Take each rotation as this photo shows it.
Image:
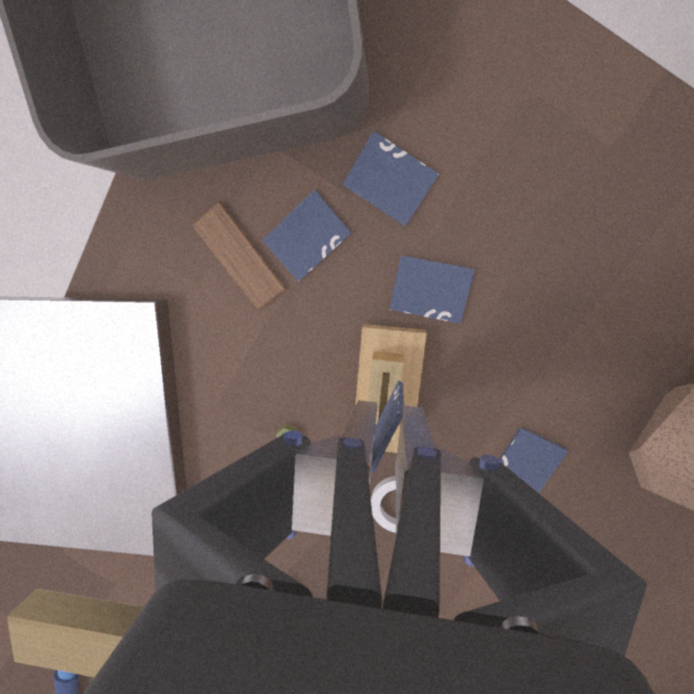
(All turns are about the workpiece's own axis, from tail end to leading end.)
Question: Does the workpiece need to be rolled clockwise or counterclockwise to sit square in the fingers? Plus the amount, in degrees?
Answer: counterclockwise, 19°
